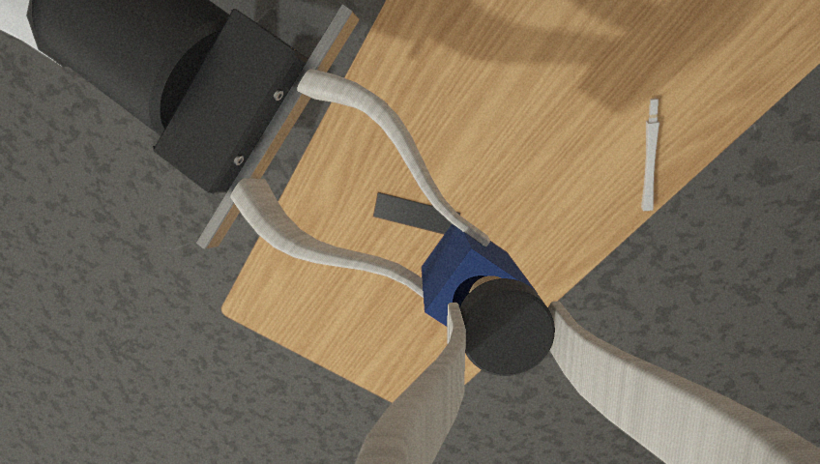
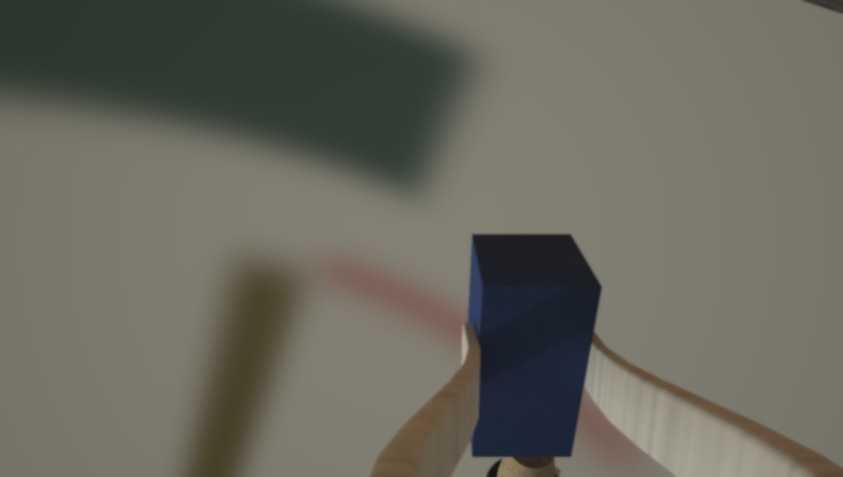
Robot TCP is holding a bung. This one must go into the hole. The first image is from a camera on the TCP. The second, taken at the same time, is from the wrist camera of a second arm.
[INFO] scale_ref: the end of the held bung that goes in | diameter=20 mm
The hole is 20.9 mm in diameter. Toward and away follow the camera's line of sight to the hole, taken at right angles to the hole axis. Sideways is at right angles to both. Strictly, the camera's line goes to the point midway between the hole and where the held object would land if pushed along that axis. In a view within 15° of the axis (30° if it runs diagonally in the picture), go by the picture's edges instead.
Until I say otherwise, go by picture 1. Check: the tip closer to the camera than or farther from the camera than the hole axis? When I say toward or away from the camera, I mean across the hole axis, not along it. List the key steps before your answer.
Picture 1: tip at (490, 296), hole at (480, 301)
Picture 2: tip at (531, 449), hole at (514, 420)
Let g be the gap along the axis, d the offset away from picture 1's camera, and s the offset to the right in picture 1
s ≈ 4.3 mm
In picture 1 it looks -0.6 mm out along the axis: 0.37 g + 0.93 d - 0.03 s = -0.6
In picture 2 it looks 8.2 mm out along the axis: 0.71 g - 0.49 d - 0.51 s = 8.2
Solving: g = 11.2 mm, d = -5.0 mm
=> Closer
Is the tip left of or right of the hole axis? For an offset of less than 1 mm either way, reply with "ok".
Right
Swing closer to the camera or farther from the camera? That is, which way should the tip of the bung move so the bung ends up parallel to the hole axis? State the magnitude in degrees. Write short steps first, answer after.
If it were straight, the bung would be seen about 22° from end-on
It's seen about 24° from end-on
Its tail end leans 24 - 22 = 2° farther from the camera, so its tip points closer to the camera
=> Farther, 2°
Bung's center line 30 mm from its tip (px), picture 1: (508, 334)
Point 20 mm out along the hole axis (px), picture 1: (488, 322)
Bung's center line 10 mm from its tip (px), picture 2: (527, 468)
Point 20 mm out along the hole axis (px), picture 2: (509, 462)
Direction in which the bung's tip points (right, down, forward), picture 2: [0.02, -0.88, -0.47]
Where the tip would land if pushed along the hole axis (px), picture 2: (534, 424)
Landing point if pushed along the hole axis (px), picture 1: (485, 286)
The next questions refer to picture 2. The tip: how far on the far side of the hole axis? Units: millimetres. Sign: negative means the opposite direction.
-0.2
